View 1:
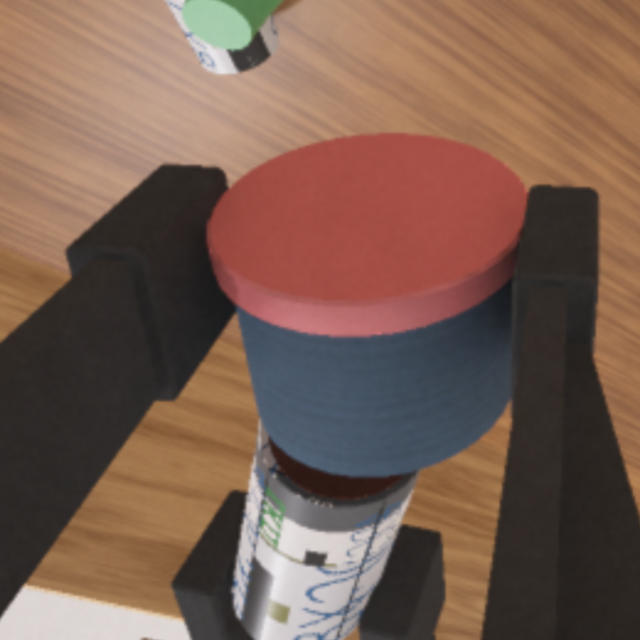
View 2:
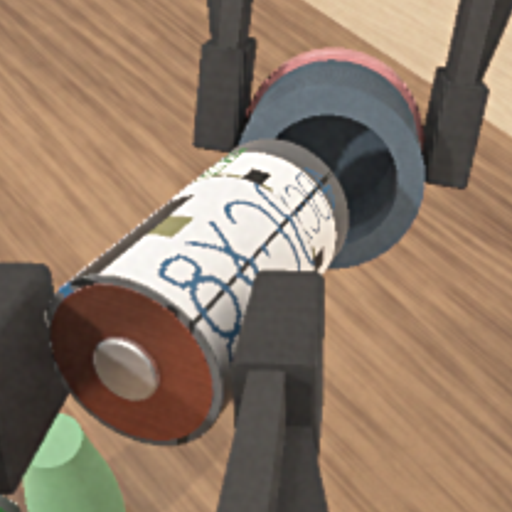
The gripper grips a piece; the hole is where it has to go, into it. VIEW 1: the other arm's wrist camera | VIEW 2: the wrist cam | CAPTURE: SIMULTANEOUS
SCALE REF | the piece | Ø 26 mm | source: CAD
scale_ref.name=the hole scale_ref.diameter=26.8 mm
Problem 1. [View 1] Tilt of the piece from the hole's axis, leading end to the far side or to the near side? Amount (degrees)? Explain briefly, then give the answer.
Leading end at (347, 428)
50 mm back along its center line: (305, 581)
If it were straight, that would be at (373, 617)
The difference has a component of 44.0 px to the far side
At about 4.94 px/mm, that's 44.0 / 4.94 = 8.9 mm
Its back end leans asin(8.9 / 50) = 10° that way, so its leading end points to the near side
Answer: Near side, 10°
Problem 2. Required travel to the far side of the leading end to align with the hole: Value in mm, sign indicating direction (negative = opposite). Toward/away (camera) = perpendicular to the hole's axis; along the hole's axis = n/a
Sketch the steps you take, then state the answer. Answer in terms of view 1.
View 1: leading end at (347, 428), hole at (390, 371)
View 2: leading end at (279, 208), hole at (327, 183)
Let g be the gap along the axis, d the offset away from view 1's camera, and s the offset to the right in view 1
s ≈ -7.1 mm
In view 1 it looks 7.5 mm out along the axis: 0.73 g - 0.69 d - 0.03 s = 7.5
In view 2 it looks 5.4 mm out along the axis: 0.35 g + 0.87 d + 0.35 s = 5.4
Solving: g = 13.4 mm, d = 3.7 mm
Answer: -3.7
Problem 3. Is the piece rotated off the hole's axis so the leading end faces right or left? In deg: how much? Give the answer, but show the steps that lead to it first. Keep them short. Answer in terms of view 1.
Leading end at (347, 428)
50 mm back along its center line: (305, 581)
If it were straight, that would be at (373, 617)
The difference has a component of 65.5 px left
At about 5.6 px/mm, that's 65.5 / 5.6 = 11.7 mm
Its back end leans asin(11.7 / 50) = 14° that way, so its leading end points right
Answer: Right, 14°
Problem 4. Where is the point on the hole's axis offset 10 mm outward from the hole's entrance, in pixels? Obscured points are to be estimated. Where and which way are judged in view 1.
(394, 420)
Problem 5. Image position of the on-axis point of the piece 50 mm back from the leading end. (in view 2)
(129, 366)
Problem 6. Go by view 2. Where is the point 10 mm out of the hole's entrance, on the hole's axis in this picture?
(325, 202)
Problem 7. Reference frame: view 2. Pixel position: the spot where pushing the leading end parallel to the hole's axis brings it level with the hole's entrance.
(286, 182)
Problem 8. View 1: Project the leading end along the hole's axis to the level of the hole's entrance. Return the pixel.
(338, 363)
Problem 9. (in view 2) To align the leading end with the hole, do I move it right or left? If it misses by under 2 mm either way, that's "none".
Right
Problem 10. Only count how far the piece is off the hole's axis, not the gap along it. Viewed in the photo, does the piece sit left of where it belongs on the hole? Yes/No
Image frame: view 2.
Yes
